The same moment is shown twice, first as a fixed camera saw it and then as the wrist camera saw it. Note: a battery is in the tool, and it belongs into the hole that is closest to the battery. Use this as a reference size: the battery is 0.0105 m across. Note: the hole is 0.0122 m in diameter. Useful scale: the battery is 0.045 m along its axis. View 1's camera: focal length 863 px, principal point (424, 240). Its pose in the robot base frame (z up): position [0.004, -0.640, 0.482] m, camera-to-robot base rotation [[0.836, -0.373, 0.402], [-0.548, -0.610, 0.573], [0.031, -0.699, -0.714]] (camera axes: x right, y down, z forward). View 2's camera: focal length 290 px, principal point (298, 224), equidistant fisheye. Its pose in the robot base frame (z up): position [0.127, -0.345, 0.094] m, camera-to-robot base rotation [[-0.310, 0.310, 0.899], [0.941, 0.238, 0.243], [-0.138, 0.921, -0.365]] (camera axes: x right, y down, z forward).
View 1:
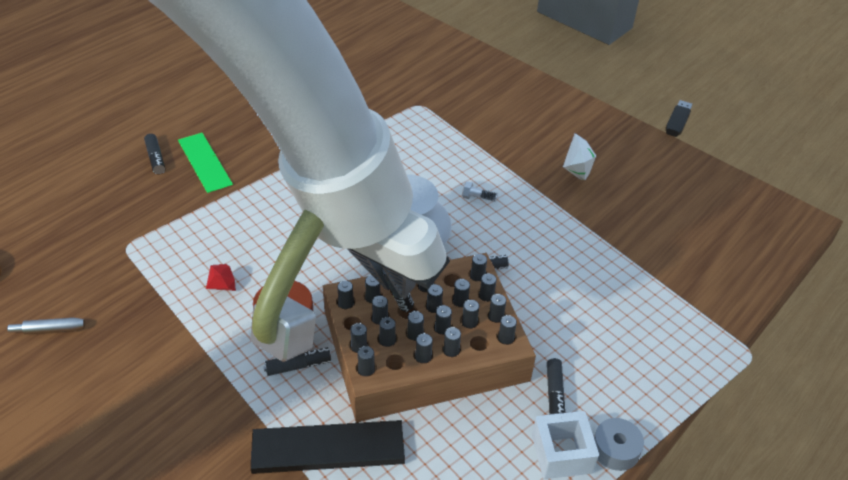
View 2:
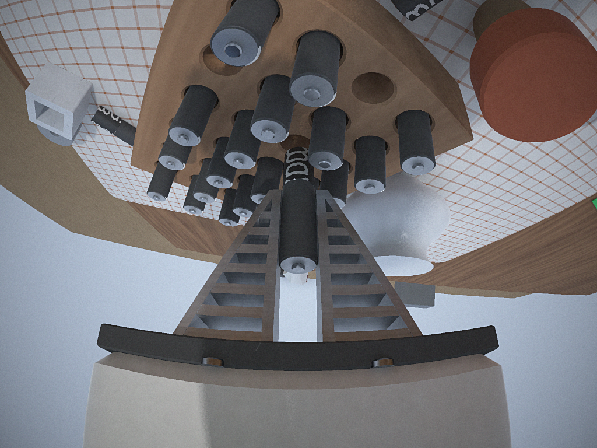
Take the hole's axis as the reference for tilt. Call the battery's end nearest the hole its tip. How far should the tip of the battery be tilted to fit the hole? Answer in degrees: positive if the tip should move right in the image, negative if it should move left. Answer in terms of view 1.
-15°

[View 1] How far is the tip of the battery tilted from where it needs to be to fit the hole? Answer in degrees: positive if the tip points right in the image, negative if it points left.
+15°

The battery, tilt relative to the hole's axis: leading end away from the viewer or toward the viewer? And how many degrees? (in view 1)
8° away

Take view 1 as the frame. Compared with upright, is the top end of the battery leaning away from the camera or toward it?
toward

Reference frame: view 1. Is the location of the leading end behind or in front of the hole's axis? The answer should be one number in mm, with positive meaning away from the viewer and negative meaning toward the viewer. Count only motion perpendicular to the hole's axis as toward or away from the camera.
2
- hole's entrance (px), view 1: (407, 311)
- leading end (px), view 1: (406, 305)
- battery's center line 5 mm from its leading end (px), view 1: (404, 301)
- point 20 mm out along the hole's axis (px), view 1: (408, 291)
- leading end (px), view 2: (298, 157)
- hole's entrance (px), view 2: (296, 146)
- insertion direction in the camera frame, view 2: [0.14, -0.92, 0.37]
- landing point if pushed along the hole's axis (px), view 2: (300, 148)
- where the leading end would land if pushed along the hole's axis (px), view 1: (406, 309)
